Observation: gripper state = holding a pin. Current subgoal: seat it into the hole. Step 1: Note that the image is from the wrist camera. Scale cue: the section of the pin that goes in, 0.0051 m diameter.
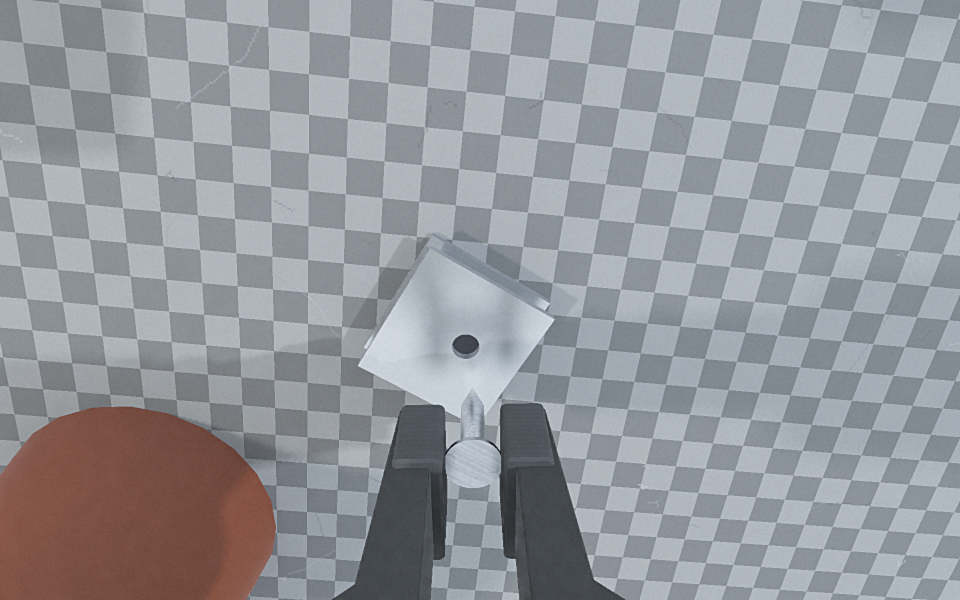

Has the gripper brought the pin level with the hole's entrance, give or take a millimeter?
No
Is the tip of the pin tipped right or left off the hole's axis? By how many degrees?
0.0°
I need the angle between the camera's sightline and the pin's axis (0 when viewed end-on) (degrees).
30.8
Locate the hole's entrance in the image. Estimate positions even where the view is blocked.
[465, 346]
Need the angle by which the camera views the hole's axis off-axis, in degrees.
27.0
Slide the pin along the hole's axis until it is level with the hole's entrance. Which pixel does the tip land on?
[472, 380]
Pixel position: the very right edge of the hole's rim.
[479, 346]
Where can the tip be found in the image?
[472, 389]
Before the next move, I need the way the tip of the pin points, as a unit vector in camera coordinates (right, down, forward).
[-0.02, -0.39, 0.92]
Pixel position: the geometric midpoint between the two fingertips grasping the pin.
[473, 450]
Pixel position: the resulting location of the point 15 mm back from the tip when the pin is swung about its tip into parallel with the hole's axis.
[472, 426]
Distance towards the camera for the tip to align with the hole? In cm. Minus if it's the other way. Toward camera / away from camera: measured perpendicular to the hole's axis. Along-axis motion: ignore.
0.9
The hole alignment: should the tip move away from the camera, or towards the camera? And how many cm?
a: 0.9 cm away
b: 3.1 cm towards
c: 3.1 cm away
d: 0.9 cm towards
d
